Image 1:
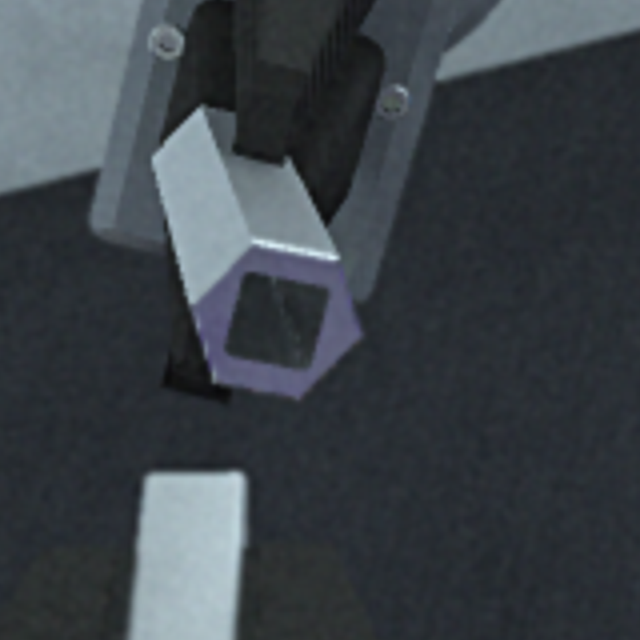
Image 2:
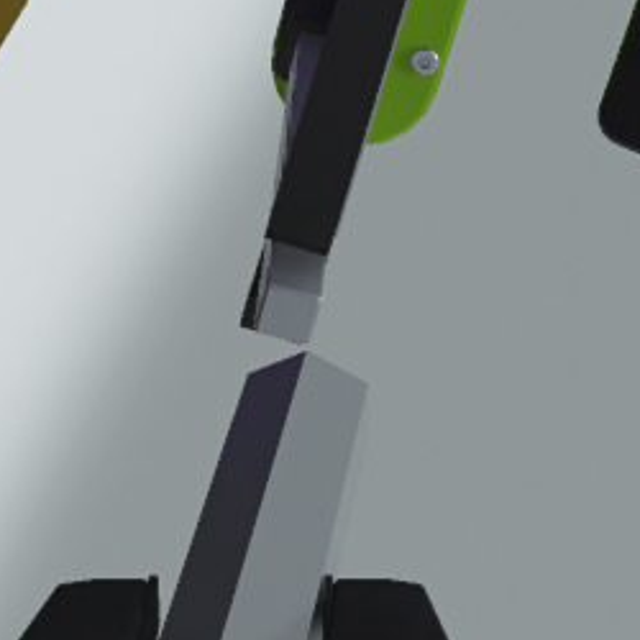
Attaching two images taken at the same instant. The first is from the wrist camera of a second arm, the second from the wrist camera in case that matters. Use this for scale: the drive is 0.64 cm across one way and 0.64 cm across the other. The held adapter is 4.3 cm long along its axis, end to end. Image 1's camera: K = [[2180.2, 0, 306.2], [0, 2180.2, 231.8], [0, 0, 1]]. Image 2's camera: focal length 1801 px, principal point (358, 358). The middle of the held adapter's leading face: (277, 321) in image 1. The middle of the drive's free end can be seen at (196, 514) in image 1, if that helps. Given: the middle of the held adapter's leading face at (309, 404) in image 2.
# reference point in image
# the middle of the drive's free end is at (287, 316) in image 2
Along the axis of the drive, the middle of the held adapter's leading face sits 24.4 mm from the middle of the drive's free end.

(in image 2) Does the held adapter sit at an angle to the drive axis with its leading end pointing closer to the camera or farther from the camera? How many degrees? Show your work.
Leading end at (309, 404)
30 mm back along its center line: (246, 627)
If it were straight, that would be at (292, 603)
The difference has a component of 31.2 px farther from the camera
At about 9.57 px/mm, that's 31.2 / 9.57 = 3.3 mm
Its back end leans asin(3.3 / 30) = 6° that way, so its leading end points closer to the camera
Final answer: Closer, 6 degrees
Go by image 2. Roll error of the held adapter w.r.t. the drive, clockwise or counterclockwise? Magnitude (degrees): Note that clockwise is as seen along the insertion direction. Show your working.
Across its leading end, its midline runs from (249, 399) to (369, 409)
Matched to the drive, that would run from (251, 386) to (367, 422)
So it's rolled about 15° counterclockwise
Final answer: Counterclockwise, 15 degrees
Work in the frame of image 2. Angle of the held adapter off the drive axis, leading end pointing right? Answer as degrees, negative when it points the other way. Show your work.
Leading end at (309, 404)
30 mm back along its center line: (246, 627)
If it were straight, that would be at (292, 603)
The difference has a component of 43.8 px left
At about 12.26 px/mm, that's 43.8 / 12.26 = 3.6 mm
Its back end leans asin(3.6 / 30) = 7° that way, so its leading end points right
Final answer: +7
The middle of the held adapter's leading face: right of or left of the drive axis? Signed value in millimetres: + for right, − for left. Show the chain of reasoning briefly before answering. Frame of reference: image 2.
Leading end at (309, 404), drive at (287, 316)
Gap along the axis ≈ 24.4 mm
Pushed straight on, it lands at (319, 281)
Its miss has a component of 28.4 px right
Scale that way ≈ 9.3 px/mm
Offset = 28.4 / 9.3 = 3.1 mm
Final answer: +3.1
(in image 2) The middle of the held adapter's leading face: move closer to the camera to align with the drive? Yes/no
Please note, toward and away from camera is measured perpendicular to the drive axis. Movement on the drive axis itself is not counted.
No
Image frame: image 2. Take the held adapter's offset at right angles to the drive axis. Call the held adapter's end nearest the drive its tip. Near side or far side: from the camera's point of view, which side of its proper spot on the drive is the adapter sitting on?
Near side
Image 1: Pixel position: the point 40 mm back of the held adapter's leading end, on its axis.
(224, 181)
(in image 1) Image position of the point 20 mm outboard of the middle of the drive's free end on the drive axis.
(207, 376)
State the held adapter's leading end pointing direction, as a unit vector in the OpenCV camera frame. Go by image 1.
[0.13, 0.28, -0.95]
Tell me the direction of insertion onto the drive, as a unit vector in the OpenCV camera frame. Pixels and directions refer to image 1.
[0.01, 0.38, -0.92]
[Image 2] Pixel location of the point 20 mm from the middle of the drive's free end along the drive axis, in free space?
(276, 416)
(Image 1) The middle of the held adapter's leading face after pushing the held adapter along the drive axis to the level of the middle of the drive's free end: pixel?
(275, 482)
